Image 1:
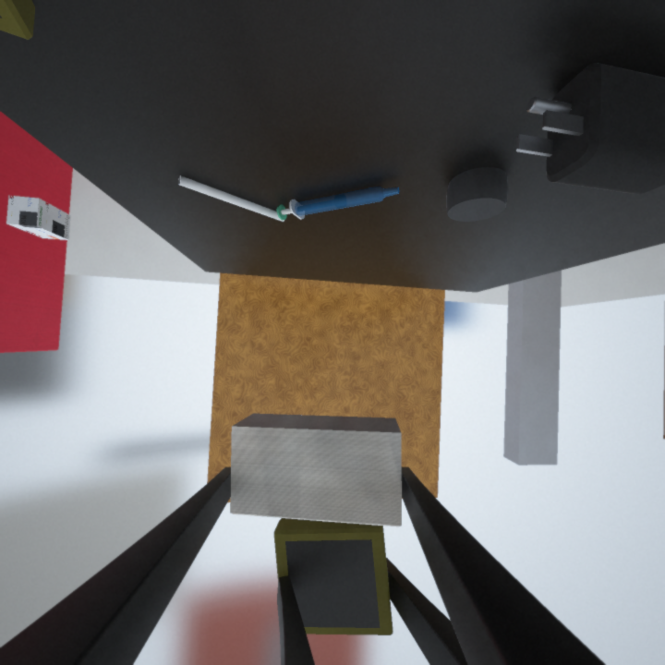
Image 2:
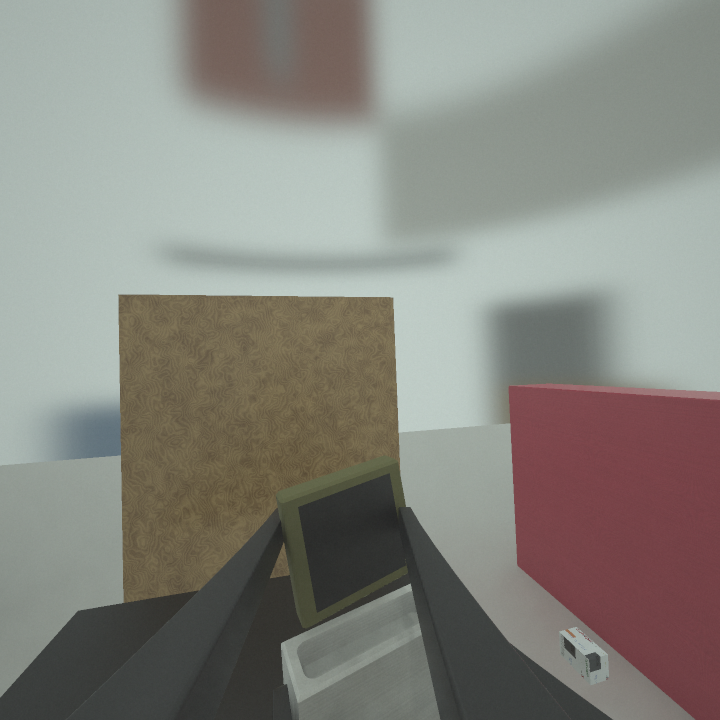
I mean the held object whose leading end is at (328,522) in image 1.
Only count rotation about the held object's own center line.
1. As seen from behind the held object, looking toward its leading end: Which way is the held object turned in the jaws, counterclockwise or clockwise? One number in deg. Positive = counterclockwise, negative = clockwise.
26
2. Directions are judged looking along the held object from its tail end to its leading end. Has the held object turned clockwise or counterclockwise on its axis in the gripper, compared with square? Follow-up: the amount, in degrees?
26° counterclockwise
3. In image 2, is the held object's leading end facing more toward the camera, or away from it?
away
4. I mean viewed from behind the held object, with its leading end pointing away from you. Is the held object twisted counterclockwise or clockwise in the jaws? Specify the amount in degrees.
26° counterclockwise
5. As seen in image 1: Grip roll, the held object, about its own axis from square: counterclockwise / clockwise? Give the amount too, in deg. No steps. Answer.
26° clockwise
